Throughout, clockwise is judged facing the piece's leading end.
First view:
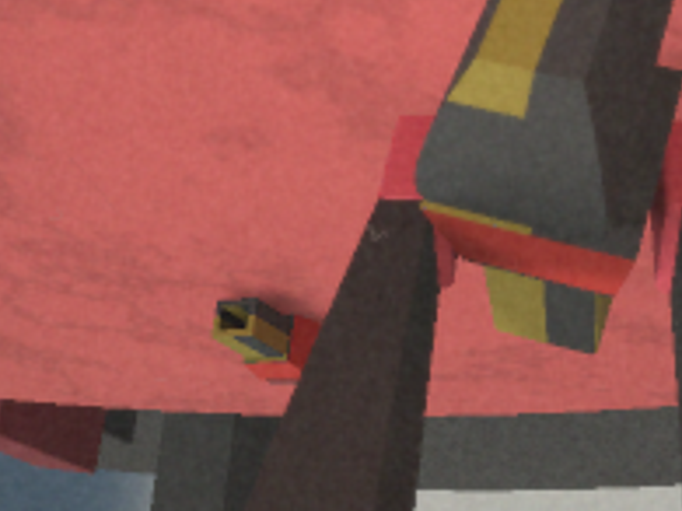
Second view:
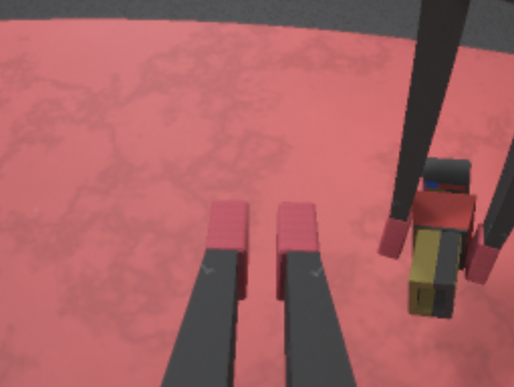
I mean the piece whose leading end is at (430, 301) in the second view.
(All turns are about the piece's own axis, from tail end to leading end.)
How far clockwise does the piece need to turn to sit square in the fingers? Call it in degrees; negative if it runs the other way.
15
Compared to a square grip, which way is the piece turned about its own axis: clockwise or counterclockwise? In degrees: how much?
15 degrees counterclockwise
